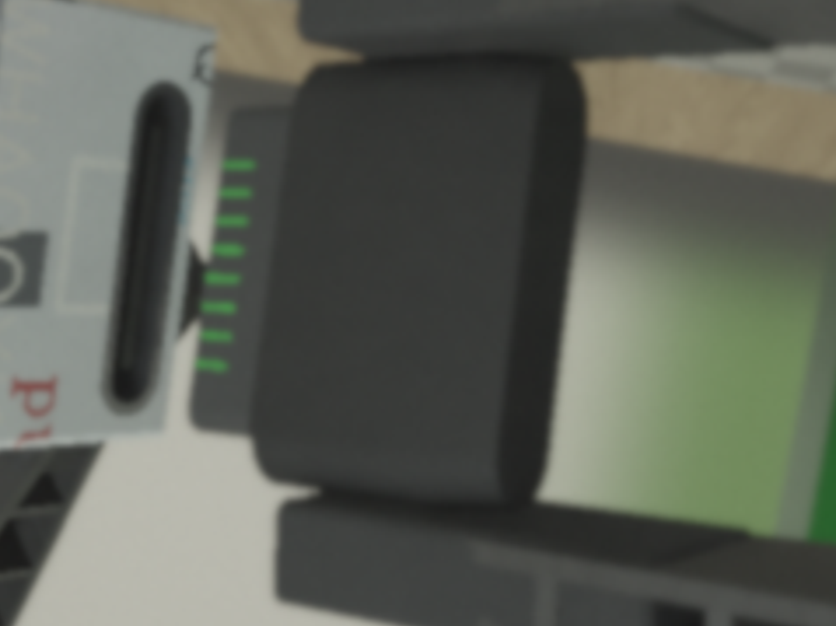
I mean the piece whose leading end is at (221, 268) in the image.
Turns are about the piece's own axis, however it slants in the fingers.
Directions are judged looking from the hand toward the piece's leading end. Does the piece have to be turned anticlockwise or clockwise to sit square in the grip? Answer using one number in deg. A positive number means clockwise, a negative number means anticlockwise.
-9
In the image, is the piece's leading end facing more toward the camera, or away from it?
away
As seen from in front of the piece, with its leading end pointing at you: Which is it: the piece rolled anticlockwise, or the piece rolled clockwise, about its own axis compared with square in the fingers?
anticlockwise
